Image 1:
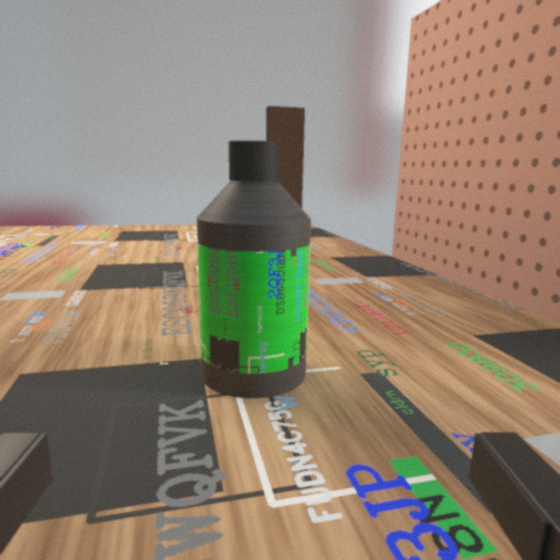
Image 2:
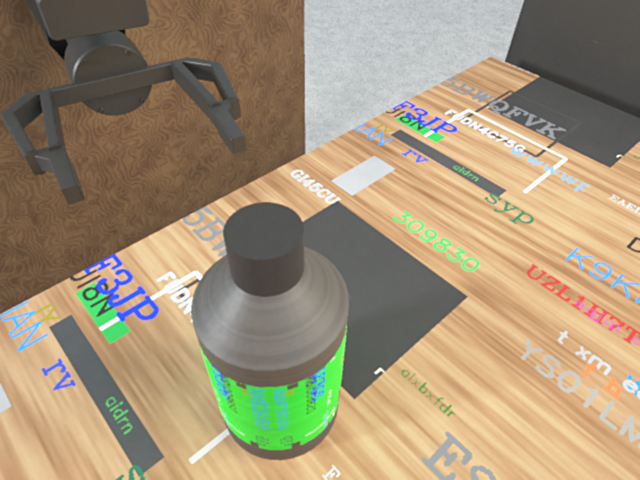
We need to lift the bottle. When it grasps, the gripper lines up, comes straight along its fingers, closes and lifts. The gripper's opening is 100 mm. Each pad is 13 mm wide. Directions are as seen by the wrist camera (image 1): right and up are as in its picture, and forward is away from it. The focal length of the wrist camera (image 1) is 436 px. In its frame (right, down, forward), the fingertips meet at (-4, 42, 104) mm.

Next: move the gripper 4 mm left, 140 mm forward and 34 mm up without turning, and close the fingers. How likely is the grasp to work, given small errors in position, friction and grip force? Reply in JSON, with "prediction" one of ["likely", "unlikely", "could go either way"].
{"prediction": "could go either way"}
